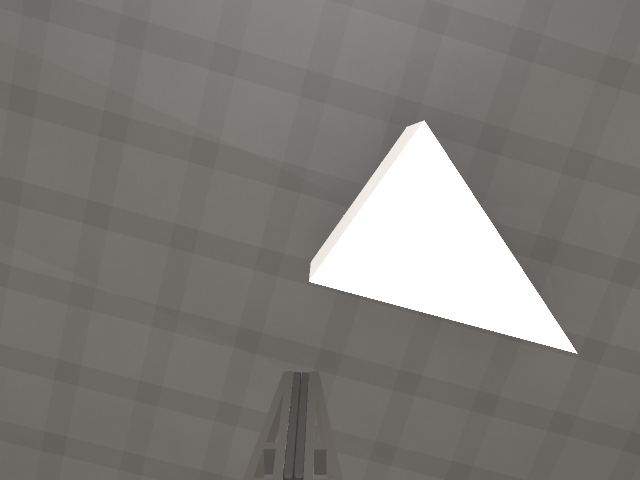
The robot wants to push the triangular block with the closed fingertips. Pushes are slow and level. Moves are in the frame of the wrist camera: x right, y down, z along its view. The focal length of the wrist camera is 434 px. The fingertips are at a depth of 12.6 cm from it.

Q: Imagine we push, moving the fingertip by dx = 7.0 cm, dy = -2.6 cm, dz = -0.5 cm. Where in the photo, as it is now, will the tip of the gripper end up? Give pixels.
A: (552, 293)

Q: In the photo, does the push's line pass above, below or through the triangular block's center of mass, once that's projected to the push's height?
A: Below it

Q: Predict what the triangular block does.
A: It slides, and turns counterclockwise by about 20° (seen from above).

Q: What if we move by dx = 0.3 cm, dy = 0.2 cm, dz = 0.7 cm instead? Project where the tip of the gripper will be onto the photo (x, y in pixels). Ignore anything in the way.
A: (312, 380)

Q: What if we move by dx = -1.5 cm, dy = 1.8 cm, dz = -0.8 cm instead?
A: (243, 456)

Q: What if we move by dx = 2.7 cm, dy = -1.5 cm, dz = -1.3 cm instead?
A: (404, 340)
